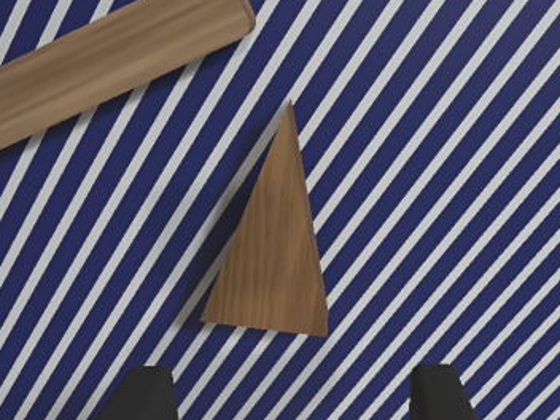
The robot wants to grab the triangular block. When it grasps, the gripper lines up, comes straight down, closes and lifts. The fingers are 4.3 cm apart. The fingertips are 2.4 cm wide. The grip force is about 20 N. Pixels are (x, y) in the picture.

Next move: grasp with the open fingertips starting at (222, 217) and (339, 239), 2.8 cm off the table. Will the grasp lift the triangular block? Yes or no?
No
